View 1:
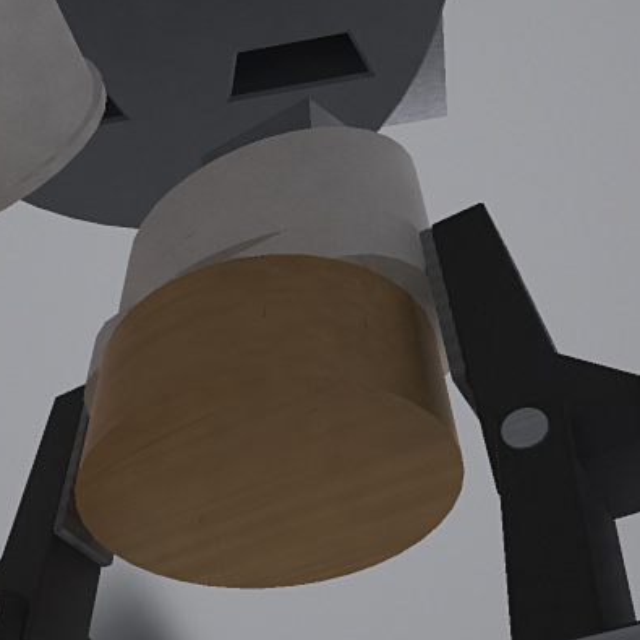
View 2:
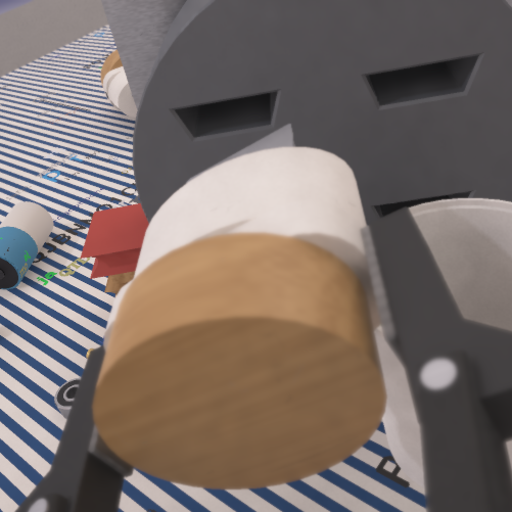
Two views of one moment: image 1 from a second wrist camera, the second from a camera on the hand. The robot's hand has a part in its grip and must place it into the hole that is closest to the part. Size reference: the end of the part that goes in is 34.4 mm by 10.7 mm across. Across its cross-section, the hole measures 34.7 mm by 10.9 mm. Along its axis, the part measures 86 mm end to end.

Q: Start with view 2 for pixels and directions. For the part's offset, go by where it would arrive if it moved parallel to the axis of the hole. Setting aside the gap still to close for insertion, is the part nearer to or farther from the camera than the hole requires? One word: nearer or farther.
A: nearer

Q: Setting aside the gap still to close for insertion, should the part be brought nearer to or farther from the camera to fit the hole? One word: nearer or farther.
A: farther

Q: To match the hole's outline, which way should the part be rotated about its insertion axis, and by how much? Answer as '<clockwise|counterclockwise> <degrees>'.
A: clockwise 21

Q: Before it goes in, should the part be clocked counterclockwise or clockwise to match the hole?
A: clockwise
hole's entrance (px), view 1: [295, 65]
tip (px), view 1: [267, 144]
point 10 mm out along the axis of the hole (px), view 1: [296, 85]
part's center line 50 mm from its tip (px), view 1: [266, 307]
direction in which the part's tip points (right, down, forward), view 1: [0.00, -0.67, 0.74]
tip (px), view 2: [247, 165]
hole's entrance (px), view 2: [228, 117]
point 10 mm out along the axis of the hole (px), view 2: [227, 131]
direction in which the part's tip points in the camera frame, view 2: [0.02, -0.64, 0.77]
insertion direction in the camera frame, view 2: [0.02, -0.64, 0.77]
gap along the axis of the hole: 34 mm
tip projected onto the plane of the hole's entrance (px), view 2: [249, 114]
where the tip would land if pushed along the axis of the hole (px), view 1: [267, 70]

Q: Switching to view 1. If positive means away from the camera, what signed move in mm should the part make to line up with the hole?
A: -1 mm

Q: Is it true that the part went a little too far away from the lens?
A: Yes
